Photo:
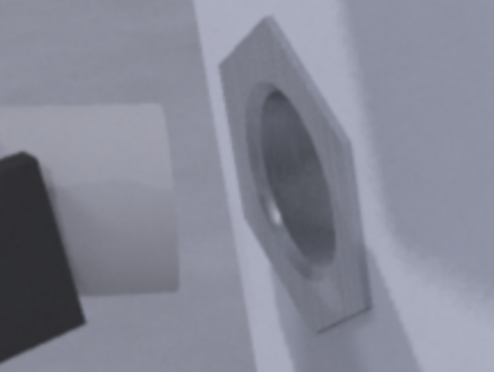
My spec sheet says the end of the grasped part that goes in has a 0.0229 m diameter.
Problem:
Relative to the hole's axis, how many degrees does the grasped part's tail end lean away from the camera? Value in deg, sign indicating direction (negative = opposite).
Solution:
13
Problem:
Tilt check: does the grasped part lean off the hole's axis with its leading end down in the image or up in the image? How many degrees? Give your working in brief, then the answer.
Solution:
Leading end at (168, 198)
10 mm back along its center line: (82, 202)
If it were straight, that would be at (88, 218)
The difference has a component of 17.6 px up in the image
At about 8.54 px/mm, that's 17.6 / 8.54 = 2.1 mm
Its tail end leans asin(2.1 / 10) = 12° that way, so its leading end points down in the image
Final answer: down, 12 degrees
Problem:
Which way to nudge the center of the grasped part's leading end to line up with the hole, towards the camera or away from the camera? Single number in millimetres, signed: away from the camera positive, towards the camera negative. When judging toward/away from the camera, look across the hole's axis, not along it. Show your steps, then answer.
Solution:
Leading end at (168, 198), hole at (289, 183)
Gap along the axis ≈ 16.9 mm
Pushed straight in, it lands at (295, 167)
Its miss has a component of 11.2 px towards the camera
Scale that way ≈ 2.7 px/mm
Offset = 11.2 / 2.7 = 4.1 mm
Final answer: 4.1
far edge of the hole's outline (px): (260, 190)
